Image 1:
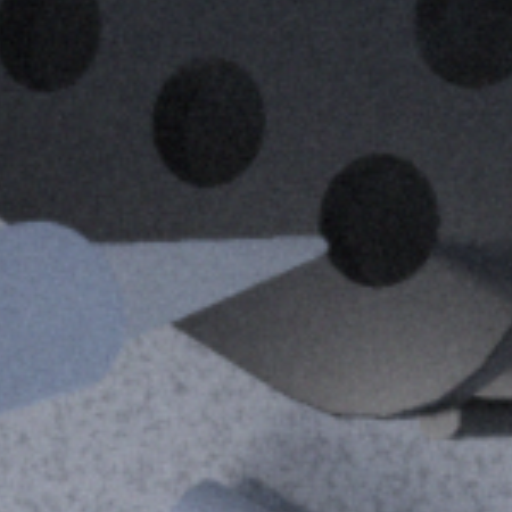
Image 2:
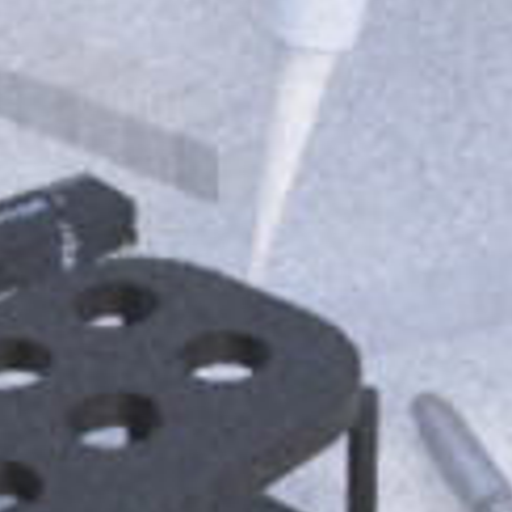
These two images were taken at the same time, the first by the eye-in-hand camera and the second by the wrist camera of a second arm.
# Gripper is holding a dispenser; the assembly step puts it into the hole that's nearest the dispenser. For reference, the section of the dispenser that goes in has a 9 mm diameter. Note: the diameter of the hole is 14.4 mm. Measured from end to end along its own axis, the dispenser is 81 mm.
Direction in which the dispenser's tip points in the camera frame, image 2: [-0.17, 0.83, 0.54]
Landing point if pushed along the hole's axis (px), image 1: (380, 258)

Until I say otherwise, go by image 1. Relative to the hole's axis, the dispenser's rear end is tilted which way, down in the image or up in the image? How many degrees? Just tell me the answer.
Down, 12°

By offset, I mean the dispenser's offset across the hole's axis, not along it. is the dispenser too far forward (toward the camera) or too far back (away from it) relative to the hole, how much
too far forward, 1.1 mm

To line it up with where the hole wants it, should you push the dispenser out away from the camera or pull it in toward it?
Push out
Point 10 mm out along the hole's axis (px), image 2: (223, 297)
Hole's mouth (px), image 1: (378, 220)
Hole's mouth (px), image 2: (224, 354)
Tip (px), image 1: (319, 245)
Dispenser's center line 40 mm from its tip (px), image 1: (60, 305)
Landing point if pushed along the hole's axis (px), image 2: (250, 356)
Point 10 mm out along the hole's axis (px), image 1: (333, 209)
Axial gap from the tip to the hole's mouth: 13.3 mm
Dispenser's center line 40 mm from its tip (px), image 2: (307, 37)

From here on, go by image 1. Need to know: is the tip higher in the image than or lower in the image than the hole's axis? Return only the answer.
Lower

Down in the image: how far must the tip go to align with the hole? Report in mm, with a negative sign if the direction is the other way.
-3.9
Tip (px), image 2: (249, 280)

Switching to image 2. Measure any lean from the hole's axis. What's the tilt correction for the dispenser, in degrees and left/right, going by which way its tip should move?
12° right
